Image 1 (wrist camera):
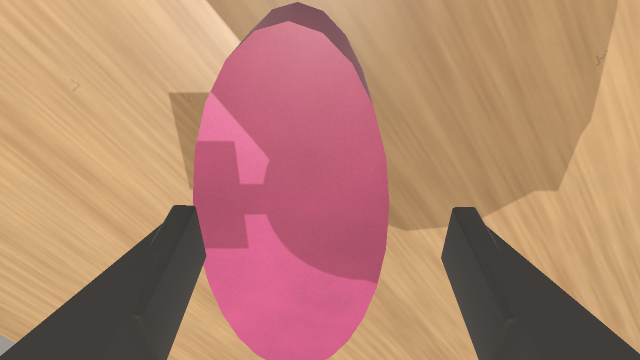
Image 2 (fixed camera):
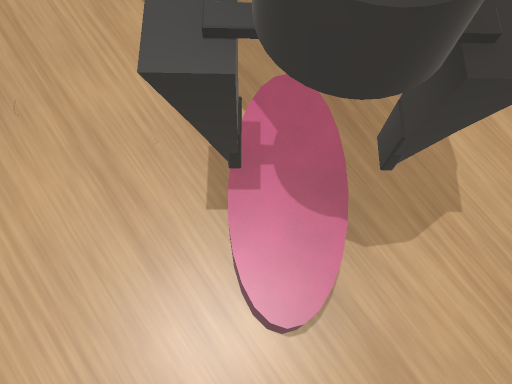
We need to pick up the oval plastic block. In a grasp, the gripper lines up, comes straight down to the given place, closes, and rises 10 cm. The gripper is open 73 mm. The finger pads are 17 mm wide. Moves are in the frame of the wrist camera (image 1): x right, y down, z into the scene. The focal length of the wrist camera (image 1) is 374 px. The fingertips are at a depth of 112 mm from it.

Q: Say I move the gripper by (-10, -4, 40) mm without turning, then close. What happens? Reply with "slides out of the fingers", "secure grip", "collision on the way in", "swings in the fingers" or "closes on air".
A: secure grip

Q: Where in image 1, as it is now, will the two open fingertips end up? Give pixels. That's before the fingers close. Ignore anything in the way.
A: (207, 207) and (387, 209)
